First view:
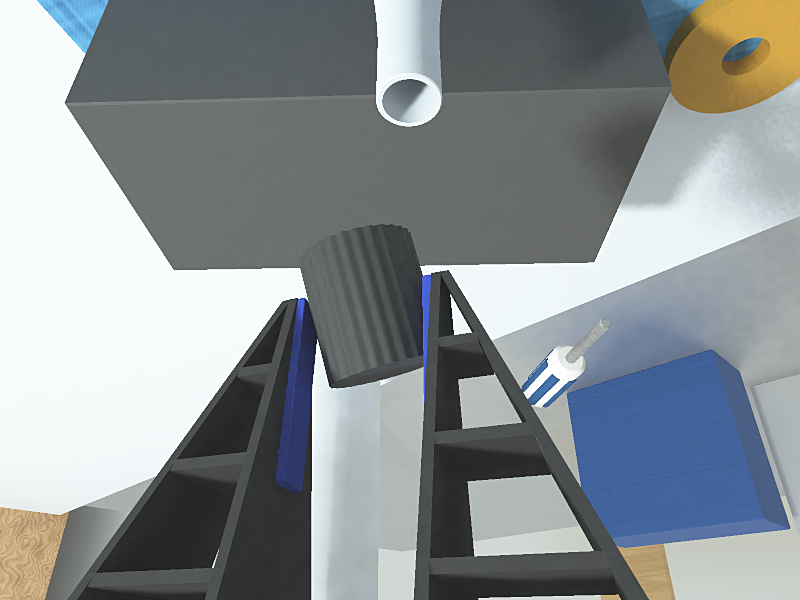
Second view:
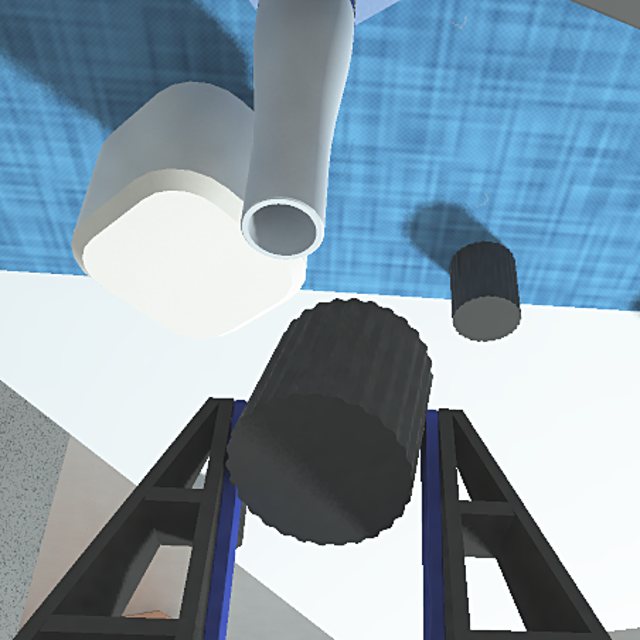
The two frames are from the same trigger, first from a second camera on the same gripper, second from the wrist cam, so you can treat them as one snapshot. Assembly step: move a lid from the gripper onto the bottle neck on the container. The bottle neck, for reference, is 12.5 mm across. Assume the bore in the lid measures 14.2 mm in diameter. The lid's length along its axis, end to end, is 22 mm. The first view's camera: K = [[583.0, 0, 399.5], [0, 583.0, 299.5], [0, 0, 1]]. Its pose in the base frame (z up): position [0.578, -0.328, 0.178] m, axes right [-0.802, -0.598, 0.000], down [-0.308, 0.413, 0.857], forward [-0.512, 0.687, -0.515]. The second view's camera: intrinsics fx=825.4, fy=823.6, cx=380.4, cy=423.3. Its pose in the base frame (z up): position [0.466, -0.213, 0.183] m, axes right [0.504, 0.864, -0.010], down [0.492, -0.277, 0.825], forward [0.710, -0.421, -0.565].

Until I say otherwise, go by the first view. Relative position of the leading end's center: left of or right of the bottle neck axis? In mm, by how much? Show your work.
Leading end at [355, 249], bottle neck at [409, 101]
Gap along the axis ≈ 28.8 mm
Pushed straight on, it lands at [361, 131]
Its miss has a component of 47.6 px left
Scale that way ≈ 5.16 px/mm
Offset = 47.6 / 5.16 = 9.2 mm
Answer: Left, 9.2 mm
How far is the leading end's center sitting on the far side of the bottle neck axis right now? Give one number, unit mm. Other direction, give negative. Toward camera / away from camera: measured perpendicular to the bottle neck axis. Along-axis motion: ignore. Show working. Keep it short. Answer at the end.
The first view: leading end at [355, 249], bottle neck at [409, 101]
The second view: leading end at [354, 369], bottle neck at [282, 230]
Let g be the gap along the axis, d the offset away from the first view's camera, and s the offset to the right in the first view
s ≈ -9.2 mm
In the first view it looks 24.1 mm out along the axis: 0.65 g + 0.76 d + 0.05 s = 24.1
In the second view it looks 15.8 mm out along the axis: 0.68 g - 0.71 d - 0.19 s = 15.8
Solving: g = 28.7 mm, d = 7.7 mm
Answer: 7.7
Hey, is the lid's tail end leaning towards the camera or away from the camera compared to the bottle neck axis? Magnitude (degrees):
Away, 17°
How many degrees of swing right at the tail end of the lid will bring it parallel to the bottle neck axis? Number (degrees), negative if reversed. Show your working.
Leading end at [355, 249]
20 mm back along its center line: [385, 359]
If it were straight, that would be at [350, 353]
The difference has a component of 34.5 px right
At about 6.21 px/mm, that's 34.5 / 6.21 = 5.6 mm
Its tail end leans asin(5.6 / 20) = 16° that way, so its leading end points left
Answer: -16
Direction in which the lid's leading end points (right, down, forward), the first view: [-0.27, -0.94, 0.23]
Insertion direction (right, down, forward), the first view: [0.00, -0.86, 0.51]
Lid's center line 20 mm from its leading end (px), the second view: [322, 463]
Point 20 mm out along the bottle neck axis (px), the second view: [270, 332]
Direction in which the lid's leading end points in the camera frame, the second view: [0.14, -0.55, 0.82]
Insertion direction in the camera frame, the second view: [0.01, -0.83, 0.56]
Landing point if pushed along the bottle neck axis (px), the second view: [360, 214]
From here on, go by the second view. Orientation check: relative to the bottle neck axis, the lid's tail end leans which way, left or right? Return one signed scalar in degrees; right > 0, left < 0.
-10
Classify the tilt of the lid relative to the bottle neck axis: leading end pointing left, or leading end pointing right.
Right
